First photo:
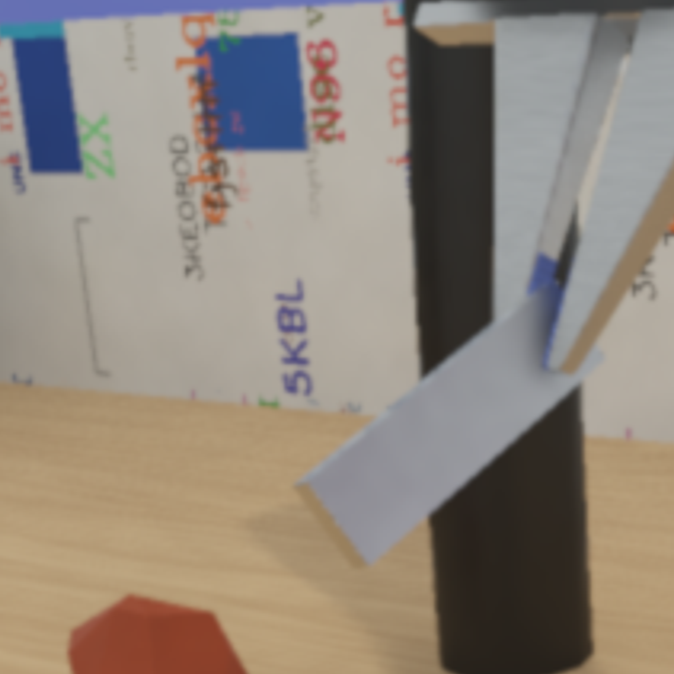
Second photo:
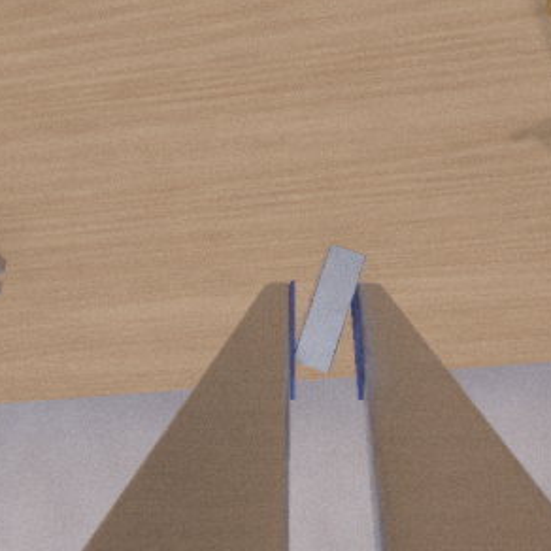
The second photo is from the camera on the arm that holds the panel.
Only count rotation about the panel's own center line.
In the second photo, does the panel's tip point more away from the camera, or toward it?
away
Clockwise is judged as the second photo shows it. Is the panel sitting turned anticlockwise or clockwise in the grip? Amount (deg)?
clockwise, 19°
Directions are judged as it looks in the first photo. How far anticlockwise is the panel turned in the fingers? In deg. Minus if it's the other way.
19
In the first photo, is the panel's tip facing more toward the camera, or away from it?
toward
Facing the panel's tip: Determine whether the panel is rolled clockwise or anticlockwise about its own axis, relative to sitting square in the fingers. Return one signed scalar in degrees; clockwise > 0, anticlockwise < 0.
-19
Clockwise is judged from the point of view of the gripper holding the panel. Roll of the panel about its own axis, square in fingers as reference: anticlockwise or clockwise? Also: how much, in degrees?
clockwise, 19°
